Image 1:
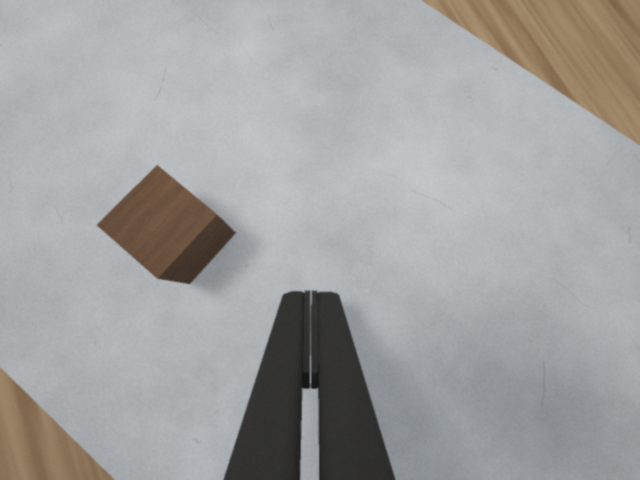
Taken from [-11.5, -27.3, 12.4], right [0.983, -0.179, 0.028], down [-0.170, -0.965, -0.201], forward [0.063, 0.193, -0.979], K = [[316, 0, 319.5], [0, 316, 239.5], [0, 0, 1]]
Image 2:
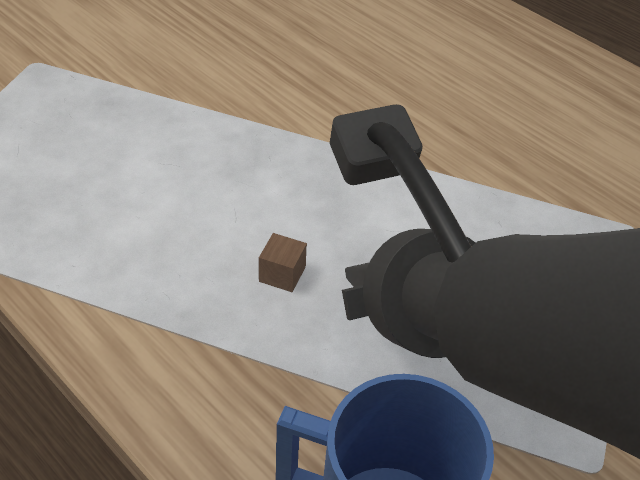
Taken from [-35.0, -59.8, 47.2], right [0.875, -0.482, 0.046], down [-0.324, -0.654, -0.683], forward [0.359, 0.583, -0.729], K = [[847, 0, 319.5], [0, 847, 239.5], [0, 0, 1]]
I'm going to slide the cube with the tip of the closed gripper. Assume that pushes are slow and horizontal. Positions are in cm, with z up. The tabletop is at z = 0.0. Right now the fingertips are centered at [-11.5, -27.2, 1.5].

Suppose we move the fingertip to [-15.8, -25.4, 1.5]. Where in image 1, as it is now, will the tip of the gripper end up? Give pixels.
[175, 269]

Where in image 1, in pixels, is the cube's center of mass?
[174, 229]

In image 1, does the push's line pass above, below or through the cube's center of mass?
Below it

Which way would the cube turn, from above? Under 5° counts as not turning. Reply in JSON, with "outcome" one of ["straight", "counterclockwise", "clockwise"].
{"outcome": "clockwise"}

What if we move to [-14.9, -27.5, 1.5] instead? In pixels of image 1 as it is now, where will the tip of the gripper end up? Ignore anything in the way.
[210, 327]
